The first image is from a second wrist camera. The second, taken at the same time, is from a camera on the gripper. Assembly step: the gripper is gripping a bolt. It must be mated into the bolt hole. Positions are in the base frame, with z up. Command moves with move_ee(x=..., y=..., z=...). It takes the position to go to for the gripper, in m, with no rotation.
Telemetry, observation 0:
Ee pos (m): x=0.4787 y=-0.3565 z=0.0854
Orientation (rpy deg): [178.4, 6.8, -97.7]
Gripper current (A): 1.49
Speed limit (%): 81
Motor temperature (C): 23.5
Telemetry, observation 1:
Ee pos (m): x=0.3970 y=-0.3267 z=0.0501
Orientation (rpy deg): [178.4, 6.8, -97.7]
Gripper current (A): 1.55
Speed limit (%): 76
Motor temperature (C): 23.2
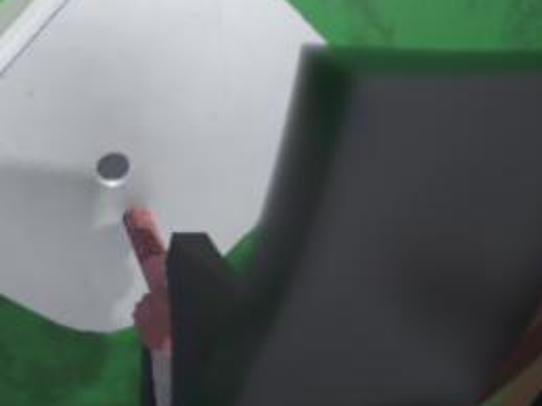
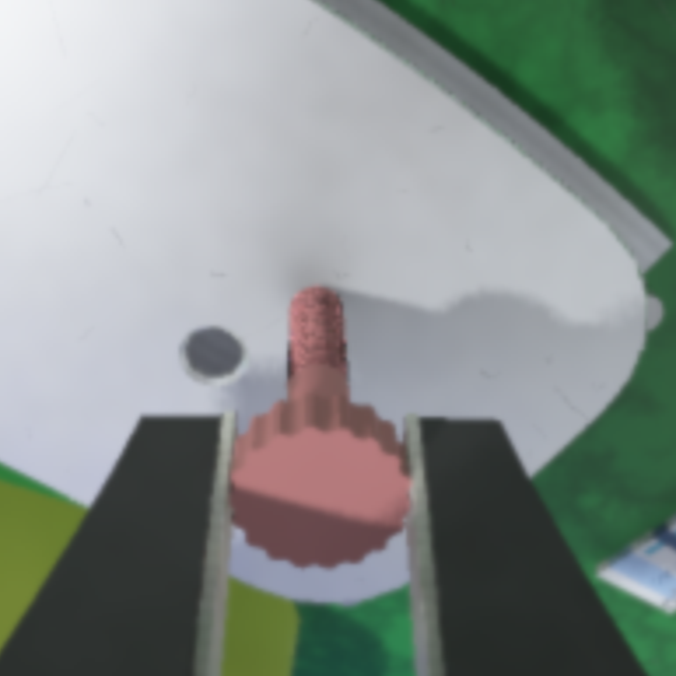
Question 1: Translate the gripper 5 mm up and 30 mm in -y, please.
move_ee(x=0.3970, y=-0.3567, z=0.0551)

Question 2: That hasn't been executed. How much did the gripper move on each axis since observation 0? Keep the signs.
x=-0.0817 y=0.0298 z=-0.0353
